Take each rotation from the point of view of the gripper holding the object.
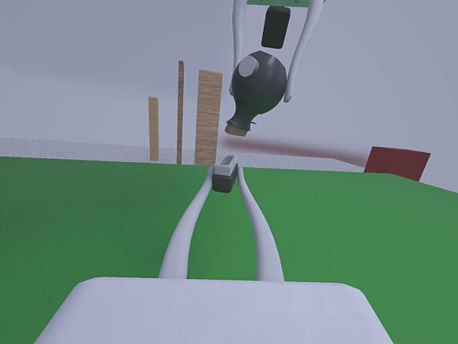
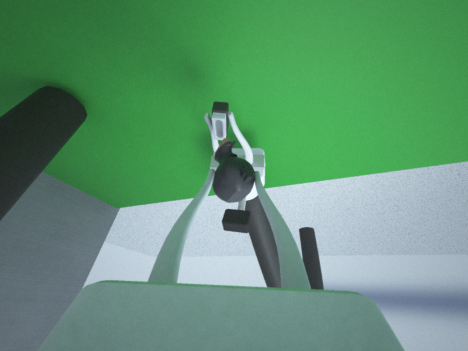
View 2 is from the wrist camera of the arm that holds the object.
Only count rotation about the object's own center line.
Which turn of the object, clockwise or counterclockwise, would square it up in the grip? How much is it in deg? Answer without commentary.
counterclockwise, 28 degrees
